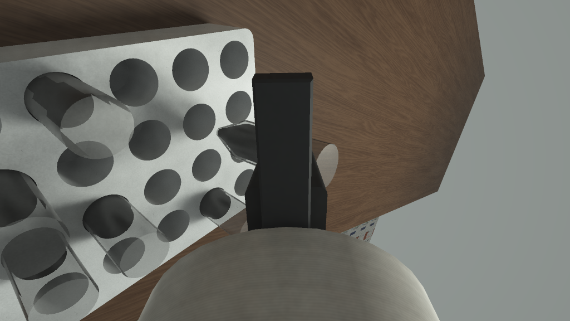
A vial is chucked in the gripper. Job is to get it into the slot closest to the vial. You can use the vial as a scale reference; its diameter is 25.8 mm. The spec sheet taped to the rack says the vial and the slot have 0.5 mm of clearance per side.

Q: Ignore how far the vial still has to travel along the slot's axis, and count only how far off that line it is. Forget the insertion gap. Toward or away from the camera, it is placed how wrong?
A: Too far away from the camera
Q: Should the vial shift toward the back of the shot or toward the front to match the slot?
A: Toward the front
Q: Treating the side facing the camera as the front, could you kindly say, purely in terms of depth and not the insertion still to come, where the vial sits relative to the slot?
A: Behind it
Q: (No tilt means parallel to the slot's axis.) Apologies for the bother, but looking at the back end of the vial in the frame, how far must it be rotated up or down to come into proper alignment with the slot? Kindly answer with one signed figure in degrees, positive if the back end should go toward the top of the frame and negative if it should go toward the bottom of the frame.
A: -4.4°
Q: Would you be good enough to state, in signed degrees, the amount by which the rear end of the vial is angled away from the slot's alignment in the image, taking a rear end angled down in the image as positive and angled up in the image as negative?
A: -4.4°
